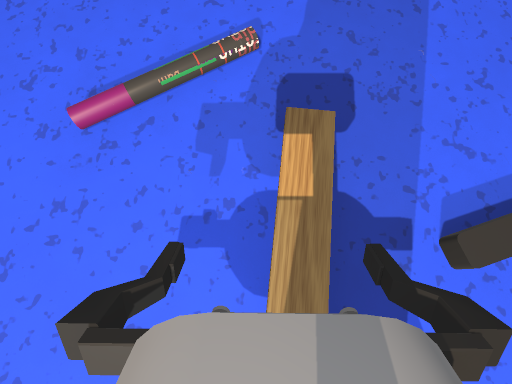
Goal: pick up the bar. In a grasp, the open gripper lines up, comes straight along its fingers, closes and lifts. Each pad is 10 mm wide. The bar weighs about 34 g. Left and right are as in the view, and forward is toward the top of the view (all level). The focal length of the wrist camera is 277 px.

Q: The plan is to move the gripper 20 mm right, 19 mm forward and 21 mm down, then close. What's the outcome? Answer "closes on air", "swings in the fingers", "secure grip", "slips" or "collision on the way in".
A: closes on air
